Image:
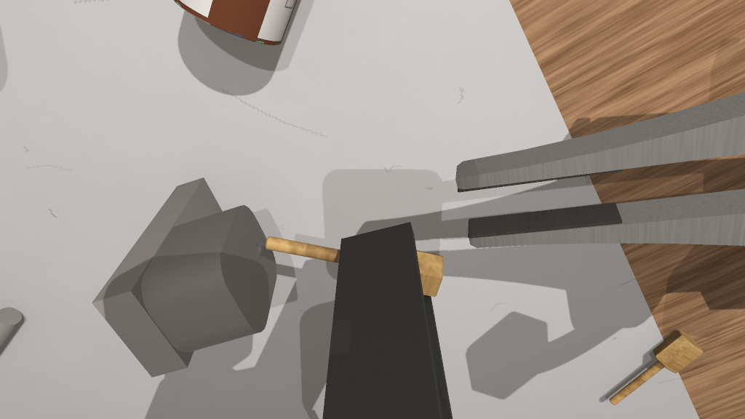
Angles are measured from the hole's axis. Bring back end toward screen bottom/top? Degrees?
Toward screen top, 28.1°

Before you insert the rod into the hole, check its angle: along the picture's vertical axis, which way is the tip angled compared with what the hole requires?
Up

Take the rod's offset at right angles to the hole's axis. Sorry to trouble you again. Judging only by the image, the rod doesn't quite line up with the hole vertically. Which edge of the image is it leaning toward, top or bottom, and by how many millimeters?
Top, 2 mm

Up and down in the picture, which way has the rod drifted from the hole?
Up

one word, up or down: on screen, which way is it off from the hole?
up

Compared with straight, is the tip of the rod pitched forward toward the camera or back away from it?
The tip is pitched forward toward the camera.

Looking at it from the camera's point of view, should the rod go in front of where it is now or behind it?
behind

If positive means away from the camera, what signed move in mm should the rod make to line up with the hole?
+14 mm

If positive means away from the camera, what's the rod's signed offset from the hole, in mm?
-14 mm
